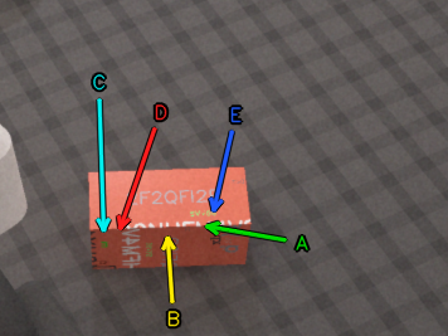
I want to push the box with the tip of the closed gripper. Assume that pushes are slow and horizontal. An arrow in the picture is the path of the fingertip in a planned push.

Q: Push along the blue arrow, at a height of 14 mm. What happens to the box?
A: It slides, and turns clockwise by about 25° (seen from above).

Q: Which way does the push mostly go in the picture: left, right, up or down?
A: down
